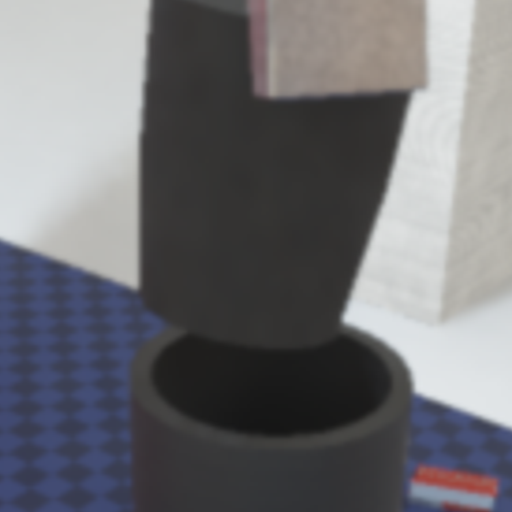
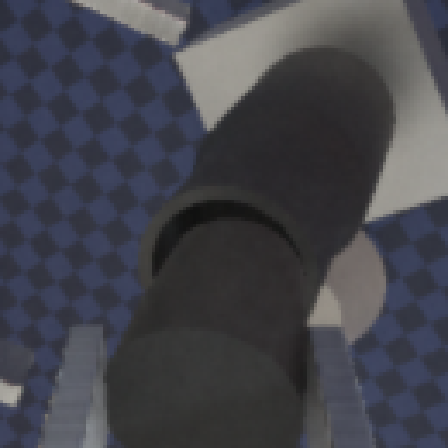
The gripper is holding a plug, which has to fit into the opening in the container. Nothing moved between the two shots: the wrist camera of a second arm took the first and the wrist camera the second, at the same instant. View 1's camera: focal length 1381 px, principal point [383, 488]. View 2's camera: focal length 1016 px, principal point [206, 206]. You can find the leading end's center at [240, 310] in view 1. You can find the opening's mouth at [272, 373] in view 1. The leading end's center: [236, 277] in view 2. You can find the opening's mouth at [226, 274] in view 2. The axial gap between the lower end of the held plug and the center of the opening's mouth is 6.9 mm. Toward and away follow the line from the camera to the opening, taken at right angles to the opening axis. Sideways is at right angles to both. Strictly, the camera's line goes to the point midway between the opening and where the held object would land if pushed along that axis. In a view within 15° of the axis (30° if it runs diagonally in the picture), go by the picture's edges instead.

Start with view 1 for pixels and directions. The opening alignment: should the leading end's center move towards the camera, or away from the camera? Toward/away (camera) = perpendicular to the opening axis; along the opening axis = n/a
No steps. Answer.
towards
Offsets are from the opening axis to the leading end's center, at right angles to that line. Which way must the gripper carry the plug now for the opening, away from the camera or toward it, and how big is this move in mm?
Toward the camera, 2.2 mm.
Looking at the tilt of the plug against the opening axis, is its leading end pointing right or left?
left
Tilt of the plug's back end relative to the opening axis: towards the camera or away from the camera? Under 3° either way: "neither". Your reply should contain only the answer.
away
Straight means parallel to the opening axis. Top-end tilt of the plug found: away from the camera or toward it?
The top end is tilted 8° away from the camera.
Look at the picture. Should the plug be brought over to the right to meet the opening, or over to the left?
right
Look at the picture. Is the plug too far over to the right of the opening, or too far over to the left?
left
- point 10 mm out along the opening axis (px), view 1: [275, 296]
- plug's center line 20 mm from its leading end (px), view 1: [269, 137]
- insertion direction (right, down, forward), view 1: [-0.08, 0.83, 0.56]
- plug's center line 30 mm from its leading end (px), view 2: [205, 394]
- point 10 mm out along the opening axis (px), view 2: [211, 297]
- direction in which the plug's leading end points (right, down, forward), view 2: [0.17, -0.50, 0.85]
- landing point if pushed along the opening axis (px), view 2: [245, 261]
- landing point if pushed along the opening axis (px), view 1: [239, 363]
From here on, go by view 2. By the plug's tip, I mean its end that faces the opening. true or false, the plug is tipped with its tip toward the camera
true
